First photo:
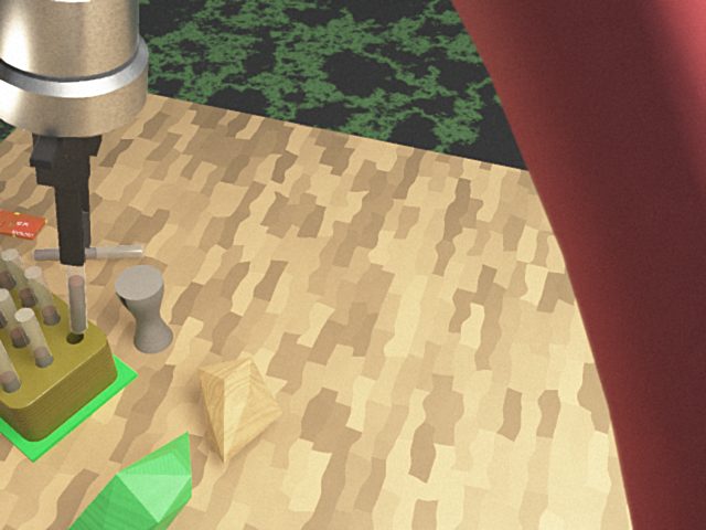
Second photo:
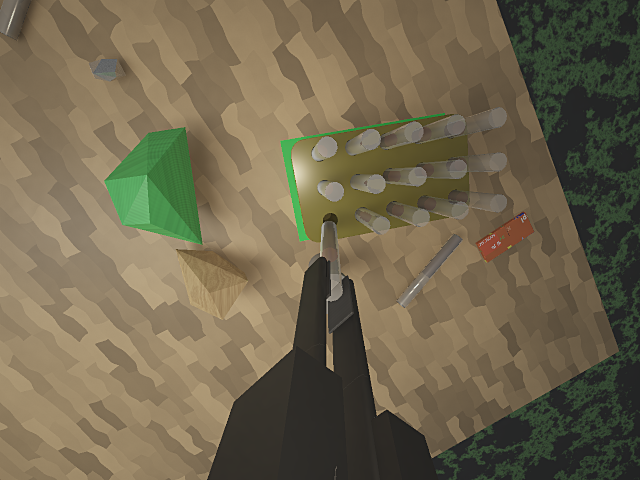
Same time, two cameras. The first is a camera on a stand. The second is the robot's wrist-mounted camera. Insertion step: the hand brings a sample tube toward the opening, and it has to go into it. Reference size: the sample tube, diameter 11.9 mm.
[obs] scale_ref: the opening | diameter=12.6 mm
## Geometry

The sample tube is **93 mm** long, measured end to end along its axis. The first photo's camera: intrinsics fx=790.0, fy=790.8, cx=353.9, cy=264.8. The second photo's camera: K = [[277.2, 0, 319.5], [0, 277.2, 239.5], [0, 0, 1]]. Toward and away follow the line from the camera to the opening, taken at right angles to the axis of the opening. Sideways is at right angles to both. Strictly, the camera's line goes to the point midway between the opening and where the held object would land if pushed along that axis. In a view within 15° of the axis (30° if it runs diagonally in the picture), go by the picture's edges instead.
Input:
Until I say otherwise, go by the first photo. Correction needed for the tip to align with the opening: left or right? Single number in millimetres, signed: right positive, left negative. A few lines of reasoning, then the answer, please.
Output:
Tip at x=78, y=328, opening at x=75, y=337
Gap along the axis ≈ 9.5 mm
Pushed straight in, it lands at x=81, y=336
Its miss has a component of 6.7 px right
Scale that way ≈ 1.46 px/mm
Offset = 6.7 / 1.46 = 4.6 mm
Final answer: -4.6
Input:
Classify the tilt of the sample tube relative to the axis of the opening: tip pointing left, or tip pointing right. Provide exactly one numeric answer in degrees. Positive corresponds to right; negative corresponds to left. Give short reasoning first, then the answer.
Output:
Tip at x=78, y=328
50 mm back along its center line: x=76, y=282
If it were straight, that would be at x=61, y=281
The difference has a component of 13.2 px right
At about 1.57 px/mm, that's 13.2 / 1.57 = 8.4 mm
Its back end leans asin(8.4 / 50) = 10° that way, so its tip points left
Final answer: -10
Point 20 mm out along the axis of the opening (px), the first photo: x=68, y=320
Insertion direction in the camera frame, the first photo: [-0.03, 0.68, 0.73]
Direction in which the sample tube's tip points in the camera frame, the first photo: [-0.21, 0.67, 0.71]
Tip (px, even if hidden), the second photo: x=329, y=227
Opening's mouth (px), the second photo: x=330, y=220
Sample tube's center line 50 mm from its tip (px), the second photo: x=329, y=253
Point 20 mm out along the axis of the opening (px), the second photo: x=333, y=224
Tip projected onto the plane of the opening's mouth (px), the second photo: x=327, y=225
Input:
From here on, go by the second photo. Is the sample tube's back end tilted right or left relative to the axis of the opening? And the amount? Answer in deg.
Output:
Left, 7 degrees
